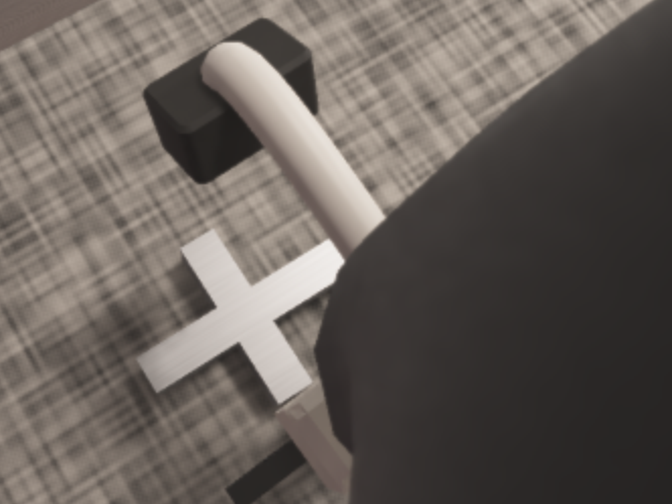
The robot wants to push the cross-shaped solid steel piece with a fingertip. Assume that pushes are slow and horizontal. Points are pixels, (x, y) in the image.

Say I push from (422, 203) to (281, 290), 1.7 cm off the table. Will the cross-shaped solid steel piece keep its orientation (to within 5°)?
Yes
